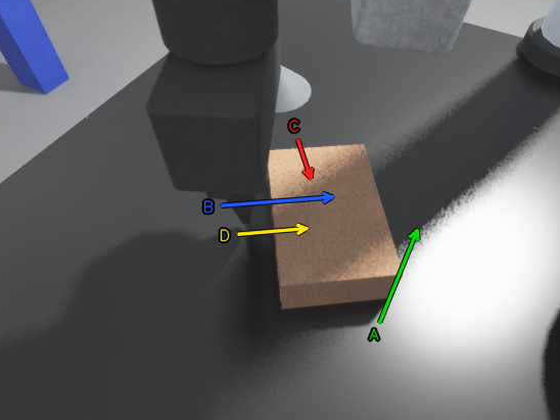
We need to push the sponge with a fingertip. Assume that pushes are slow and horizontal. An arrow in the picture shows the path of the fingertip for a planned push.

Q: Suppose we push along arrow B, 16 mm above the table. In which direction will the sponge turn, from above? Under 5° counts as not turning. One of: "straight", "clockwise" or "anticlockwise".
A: clockwise
